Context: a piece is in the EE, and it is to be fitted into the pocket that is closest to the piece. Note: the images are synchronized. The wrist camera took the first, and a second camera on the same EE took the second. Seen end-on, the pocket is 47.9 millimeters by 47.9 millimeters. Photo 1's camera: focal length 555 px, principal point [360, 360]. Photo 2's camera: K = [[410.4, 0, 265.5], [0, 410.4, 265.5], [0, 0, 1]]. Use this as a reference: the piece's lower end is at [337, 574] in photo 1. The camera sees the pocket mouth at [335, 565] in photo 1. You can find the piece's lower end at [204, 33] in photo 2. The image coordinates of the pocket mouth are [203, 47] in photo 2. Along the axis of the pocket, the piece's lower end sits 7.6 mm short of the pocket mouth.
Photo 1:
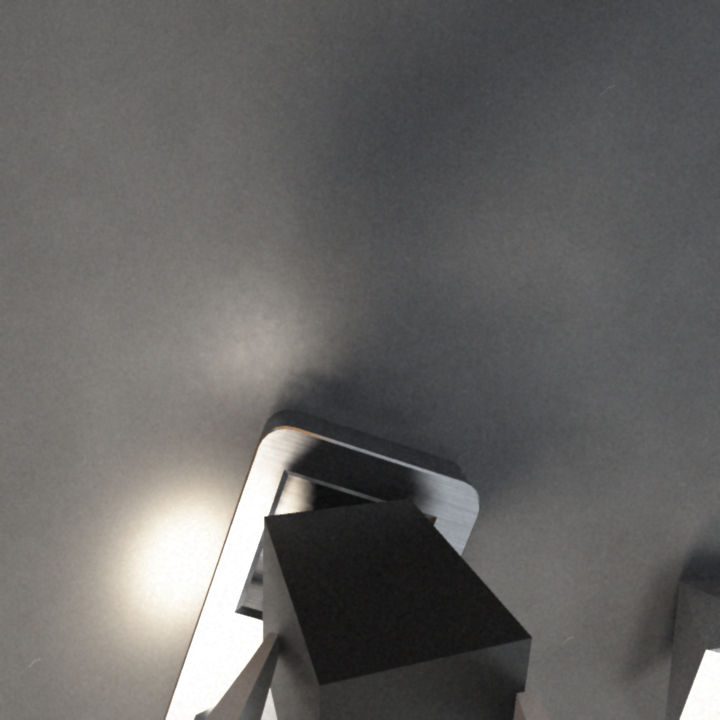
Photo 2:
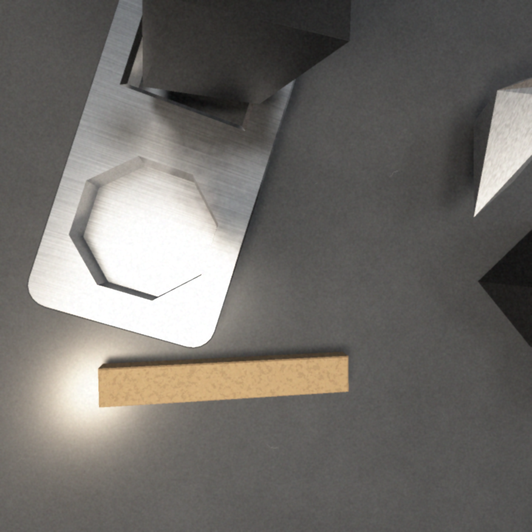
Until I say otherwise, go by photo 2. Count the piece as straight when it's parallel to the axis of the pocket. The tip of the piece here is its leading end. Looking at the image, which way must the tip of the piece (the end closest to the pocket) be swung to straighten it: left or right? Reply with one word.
right
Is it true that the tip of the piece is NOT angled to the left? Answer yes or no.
no
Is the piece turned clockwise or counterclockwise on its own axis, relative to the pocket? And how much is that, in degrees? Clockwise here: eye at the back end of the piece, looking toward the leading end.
18° counterclockwise
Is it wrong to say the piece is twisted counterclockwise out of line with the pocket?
No
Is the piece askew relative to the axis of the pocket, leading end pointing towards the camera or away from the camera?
Away
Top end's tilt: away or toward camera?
toward
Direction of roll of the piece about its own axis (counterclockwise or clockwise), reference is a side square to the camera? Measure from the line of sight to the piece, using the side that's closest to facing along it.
Counterclockwise
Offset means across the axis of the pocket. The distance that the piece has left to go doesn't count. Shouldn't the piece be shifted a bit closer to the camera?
Yes
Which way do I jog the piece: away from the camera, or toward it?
toward
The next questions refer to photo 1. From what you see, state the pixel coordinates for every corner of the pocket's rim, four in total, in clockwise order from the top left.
[288, 476], [429, 520], [378, 647], [241, 609]
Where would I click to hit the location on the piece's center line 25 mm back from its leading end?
[363, 628]
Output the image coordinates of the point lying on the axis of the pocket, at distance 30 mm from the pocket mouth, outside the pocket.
[337, 624]
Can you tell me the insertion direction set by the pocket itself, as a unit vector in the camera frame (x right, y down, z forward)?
[-0.06, -0.17, 0.98]
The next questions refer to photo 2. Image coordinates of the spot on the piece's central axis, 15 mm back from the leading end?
[215, 15]
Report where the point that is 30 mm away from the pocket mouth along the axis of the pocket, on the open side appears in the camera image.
[203, 2]
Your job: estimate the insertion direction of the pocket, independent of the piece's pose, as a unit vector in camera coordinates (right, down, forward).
[-0.14, -0.03, 0.99]
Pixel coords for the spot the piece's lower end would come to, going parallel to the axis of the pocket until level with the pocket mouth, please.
[204, 43]
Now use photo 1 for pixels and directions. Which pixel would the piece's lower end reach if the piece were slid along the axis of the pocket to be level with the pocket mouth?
[336, 561]
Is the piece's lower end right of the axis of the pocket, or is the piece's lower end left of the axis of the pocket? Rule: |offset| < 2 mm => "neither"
neither
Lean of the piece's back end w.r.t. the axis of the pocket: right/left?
Right
